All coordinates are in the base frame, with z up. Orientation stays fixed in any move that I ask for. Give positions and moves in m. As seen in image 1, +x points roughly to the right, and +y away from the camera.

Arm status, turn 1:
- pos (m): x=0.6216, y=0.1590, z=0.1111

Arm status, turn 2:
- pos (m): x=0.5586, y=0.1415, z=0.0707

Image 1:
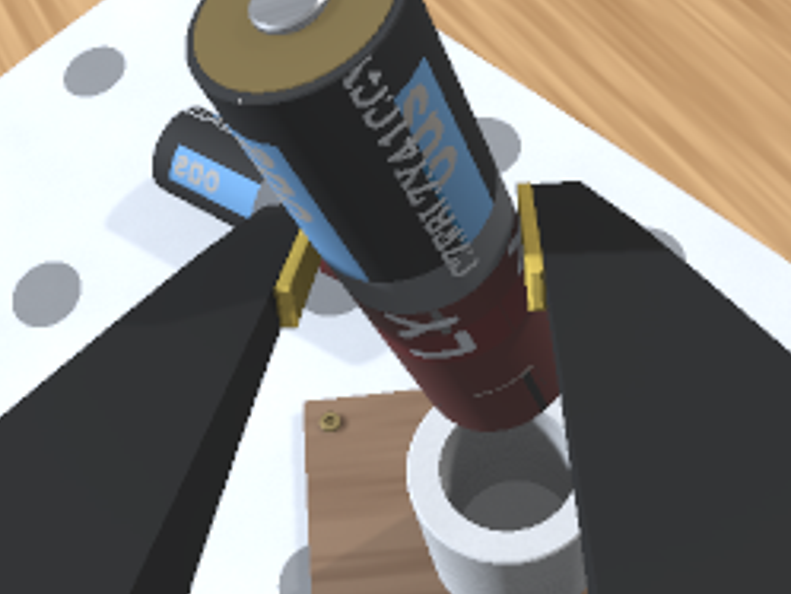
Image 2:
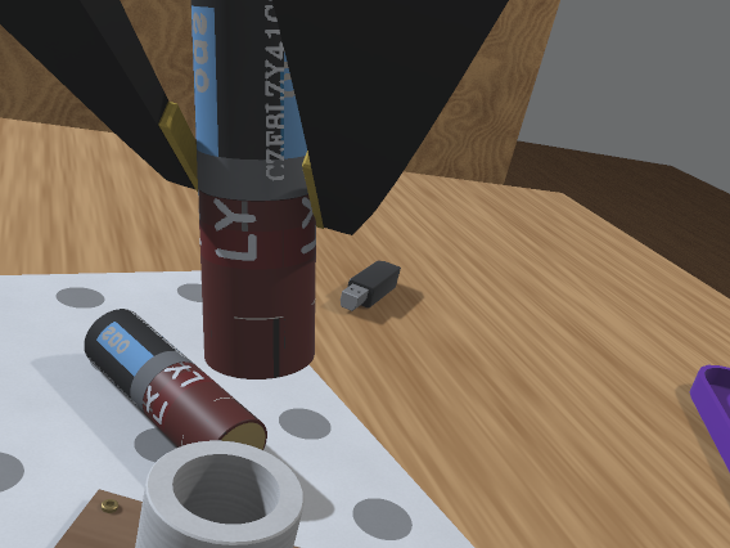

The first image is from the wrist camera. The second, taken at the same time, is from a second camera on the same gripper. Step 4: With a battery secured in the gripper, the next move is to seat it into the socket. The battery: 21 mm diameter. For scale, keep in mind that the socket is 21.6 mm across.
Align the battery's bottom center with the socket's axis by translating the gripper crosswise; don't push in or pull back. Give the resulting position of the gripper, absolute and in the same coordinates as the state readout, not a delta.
x=0.5583, y=0.1374, z=0.0707

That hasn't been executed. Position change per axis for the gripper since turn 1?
x=-0.0630, y=-0.0175, z=-0.0404

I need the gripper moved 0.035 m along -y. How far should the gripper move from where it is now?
x=0.0000, y=-0.0350, z=0.0000
